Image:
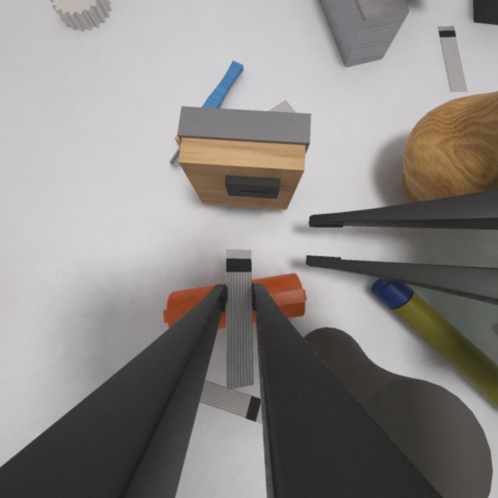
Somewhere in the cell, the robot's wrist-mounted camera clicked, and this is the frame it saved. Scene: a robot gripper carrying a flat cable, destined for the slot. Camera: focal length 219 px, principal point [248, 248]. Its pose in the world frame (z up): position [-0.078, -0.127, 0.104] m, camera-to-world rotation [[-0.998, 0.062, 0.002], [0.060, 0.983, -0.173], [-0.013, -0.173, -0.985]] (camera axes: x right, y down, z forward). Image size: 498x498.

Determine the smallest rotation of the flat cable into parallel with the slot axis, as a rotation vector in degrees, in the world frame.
[0, 0, -5]

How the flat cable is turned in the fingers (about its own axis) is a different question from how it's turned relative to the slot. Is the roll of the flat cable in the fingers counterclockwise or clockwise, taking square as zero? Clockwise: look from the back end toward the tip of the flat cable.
clockwise

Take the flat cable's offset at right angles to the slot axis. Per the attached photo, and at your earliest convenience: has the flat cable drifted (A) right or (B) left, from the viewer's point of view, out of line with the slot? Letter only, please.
B

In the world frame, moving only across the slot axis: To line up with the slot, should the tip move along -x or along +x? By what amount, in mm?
-x, 4 mm

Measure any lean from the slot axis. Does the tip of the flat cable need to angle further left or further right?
Further right

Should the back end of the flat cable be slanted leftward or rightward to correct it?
It should be slanted leftward.

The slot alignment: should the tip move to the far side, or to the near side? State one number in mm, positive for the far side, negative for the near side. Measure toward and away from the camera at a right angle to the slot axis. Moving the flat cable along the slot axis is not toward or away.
0

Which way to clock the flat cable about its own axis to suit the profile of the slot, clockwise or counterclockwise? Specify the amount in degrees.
counterclockwise, 21 degrees

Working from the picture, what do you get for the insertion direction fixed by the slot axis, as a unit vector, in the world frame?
[-0.14, -0.99, 0.00]

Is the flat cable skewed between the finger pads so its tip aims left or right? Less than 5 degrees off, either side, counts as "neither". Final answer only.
neither
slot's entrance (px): [252, 191]
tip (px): [238, 249]
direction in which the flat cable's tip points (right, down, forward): [-0.02, -0.99, 0.17]
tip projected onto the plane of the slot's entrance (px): [244, 191]
